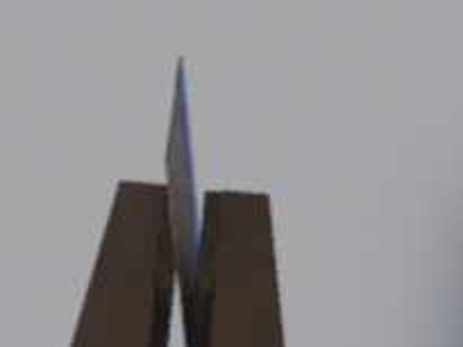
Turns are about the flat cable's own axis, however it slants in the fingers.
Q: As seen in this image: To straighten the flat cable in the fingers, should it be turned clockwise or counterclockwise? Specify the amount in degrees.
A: 10.1° clockwise
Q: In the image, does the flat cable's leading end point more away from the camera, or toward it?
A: Away
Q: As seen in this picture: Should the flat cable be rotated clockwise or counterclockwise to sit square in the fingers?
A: Clockwise
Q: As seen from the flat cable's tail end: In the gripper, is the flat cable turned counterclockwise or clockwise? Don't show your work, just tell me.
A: Counterclockwise
